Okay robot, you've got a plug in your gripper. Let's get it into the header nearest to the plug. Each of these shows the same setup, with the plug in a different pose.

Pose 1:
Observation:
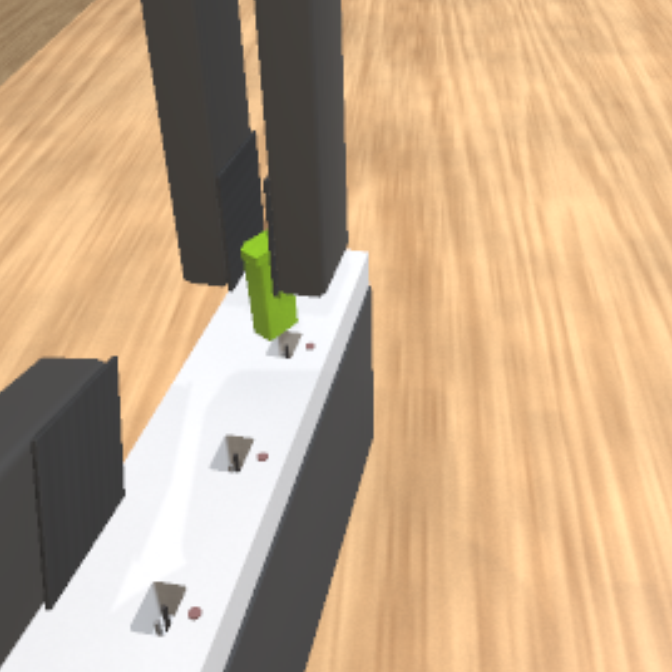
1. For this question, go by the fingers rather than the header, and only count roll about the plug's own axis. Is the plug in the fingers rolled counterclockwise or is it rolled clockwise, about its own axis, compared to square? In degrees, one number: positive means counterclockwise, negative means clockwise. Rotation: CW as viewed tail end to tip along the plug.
-29

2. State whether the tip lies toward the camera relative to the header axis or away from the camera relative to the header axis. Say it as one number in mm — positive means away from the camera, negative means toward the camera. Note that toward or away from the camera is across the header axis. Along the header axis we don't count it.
-2.0

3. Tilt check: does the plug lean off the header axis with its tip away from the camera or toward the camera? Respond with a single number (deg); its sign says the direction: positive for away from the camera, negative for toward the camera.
2

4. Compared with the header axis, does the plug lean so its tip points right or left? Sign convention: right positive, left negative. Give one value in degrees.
2

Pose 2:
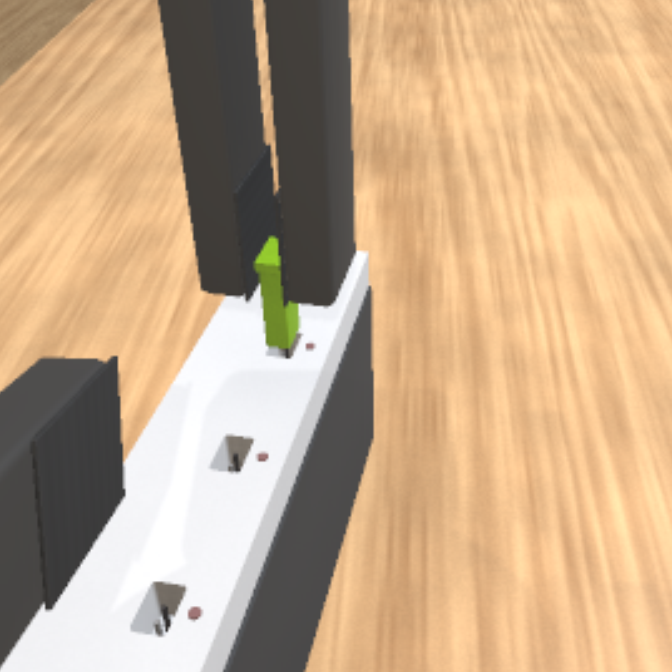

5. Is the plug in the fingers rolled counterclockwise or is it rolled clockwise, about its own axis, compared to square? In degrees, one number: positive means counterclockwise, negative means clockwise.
0

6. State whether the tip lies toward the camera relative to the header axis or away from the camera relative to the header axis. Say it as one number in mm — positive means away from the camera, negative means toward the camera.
0.0

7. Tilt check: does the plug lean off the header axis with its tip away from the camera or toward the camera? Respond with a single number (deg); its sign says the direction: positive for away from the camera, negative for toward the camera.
0

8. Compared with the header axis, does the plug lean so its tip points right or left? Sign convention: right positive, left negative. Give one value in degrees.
0

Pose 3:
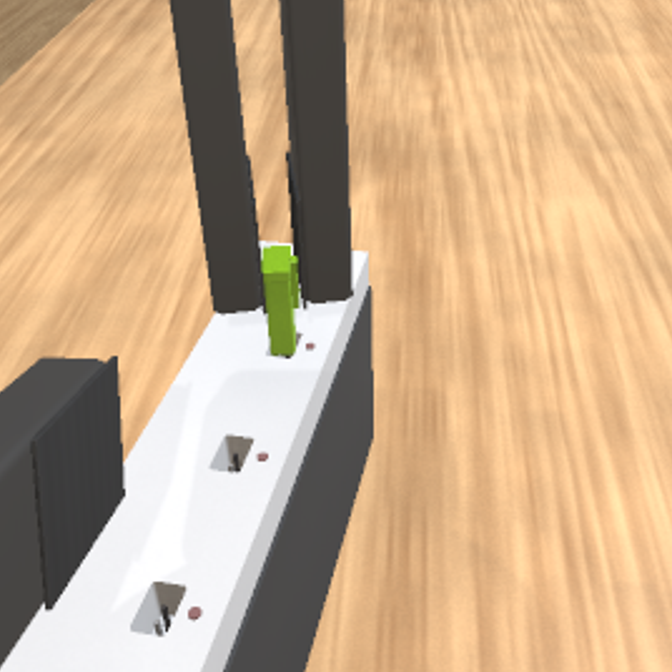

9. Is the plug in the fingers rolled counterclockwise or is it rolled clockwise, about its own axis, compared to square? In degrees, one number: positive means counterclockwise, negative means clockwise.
-7

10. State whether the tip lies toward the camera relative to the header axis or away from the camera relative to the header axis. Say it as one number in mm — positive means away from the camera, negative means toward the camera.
-0.1

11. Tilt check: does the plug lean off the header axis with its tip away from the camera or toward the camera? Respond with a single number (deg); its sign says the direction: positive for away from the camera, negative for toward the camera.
0

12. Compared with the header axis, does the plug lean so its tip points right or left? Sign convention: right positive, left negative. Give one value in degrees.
0

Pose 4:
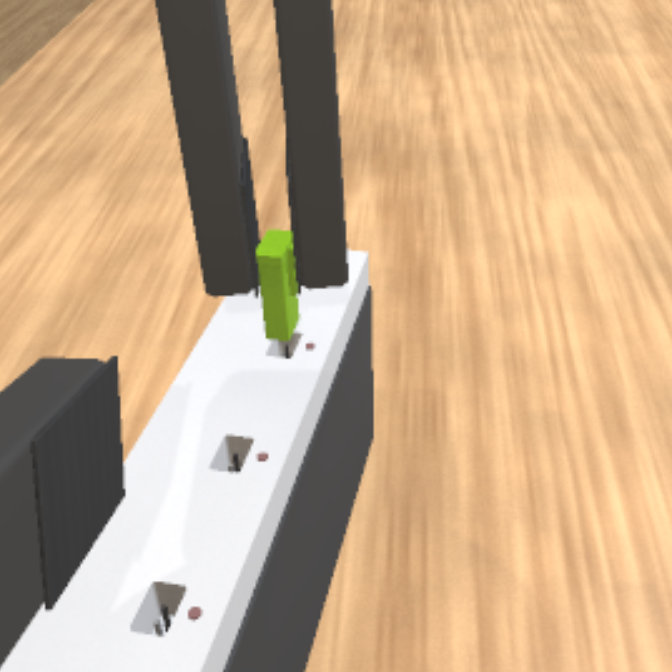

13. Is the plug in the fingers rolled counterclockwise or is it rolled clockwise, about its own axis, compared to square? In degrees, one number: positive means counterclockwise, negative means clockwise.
-17

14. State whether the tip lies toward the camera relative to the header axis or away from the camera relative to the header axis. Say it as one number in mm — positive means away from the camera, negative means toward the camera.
0.0

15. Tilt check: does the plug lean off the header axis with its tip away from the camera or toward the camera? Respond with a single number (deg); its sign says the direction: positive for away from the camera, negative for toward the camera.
0

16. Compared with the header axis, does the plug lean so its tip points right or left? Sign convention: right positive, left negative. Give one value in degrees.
0

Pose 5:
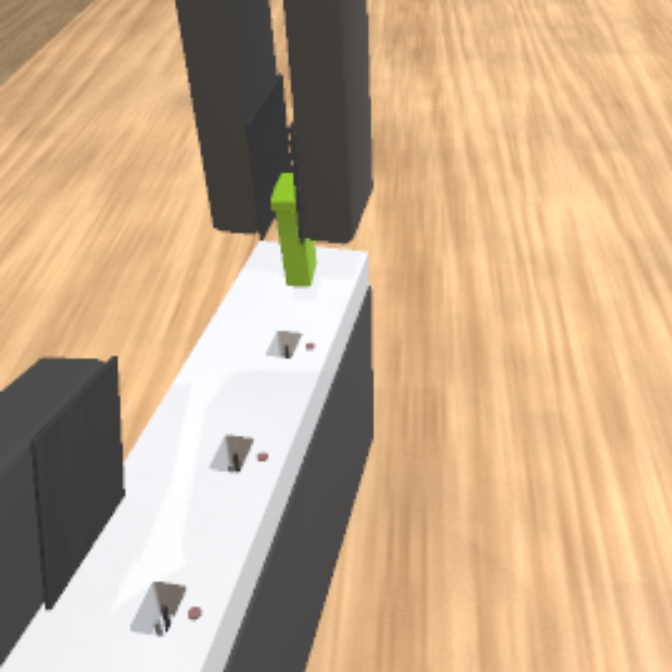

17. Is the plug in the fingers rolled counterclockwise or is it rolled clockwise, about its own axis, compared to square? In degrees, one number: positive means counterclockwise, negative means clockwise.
6

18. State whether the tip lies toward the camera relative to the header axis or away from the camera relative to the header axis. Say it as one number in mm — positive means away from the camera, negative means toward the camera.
1.8

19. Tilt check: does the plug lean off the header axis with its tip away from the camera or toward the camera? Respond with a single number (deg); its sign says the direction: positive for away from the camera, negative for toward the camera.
5

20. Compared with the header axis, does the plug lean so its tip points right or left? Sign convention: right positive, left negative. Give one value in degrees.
3

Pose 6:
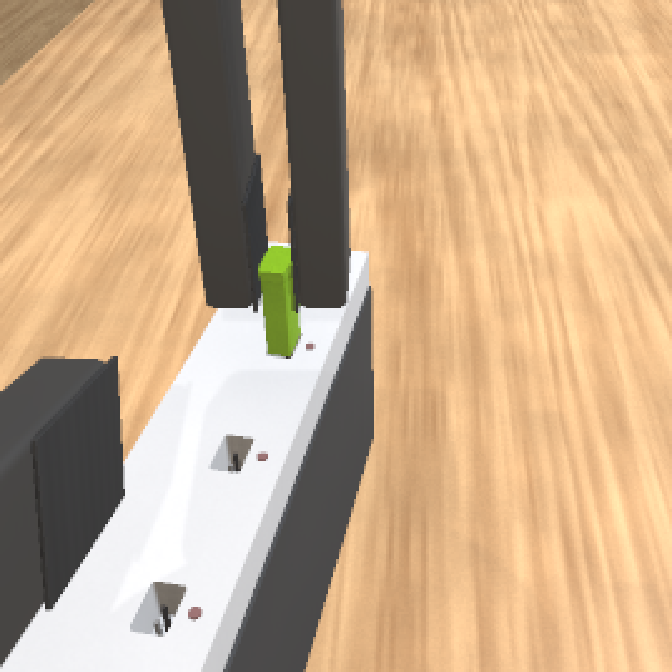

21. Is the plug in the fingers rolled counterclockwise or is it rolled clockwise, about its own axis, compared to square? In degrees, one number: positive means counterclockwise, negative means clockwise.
-11

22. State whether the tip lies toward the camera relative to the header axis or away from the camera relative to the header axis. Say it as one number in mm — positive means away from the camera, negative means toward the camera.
-0.2

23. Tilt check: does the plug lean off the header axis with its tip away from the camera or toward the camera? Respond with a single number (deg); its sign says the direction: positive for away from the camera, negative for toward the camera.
0

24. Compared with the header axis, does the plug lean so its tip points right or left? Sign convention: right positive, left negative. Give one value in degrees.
0

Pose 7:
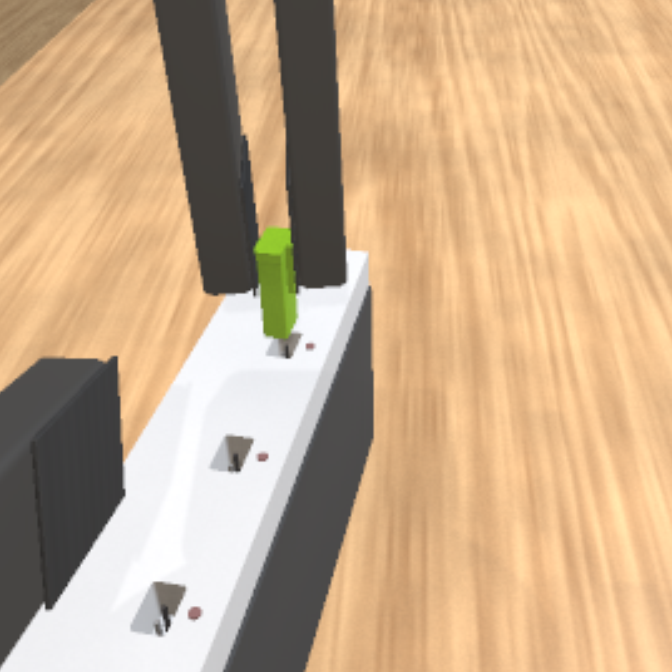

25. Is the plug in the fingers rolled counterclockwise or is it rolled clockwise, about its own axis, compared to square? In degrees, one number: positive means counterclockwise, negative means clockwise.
-17

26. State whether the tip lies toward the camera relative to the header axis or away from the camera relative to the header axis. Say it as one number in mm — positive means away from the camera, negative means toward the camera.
0.0

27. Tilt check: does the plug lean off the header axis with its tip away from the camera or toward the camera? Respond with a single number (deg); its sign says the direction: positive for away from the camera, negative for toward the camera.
0

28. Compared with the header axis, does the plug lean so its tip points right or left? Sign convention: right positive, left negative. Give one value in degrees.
0

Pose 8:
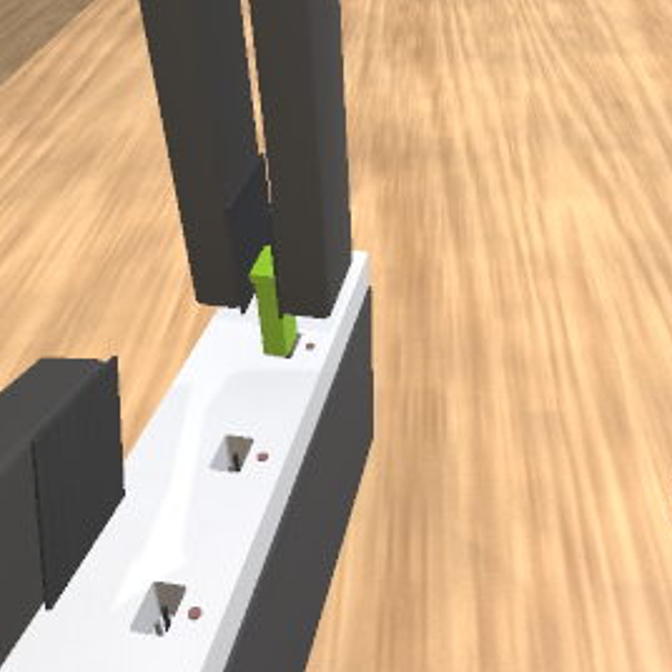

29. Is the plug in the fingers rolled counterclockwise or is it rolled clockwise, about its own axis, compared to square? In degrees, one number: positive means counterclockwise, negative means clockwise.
0

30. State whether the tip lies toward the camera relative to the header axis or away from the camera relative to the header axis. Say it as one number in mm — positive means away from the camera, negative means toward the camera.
-1.7

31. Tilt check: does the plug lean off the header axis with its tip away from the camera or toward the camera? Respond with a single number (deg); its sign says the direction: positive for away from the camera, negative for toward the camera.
3

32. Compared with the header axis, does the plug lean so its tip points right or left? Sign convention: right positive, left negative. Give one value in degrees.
1
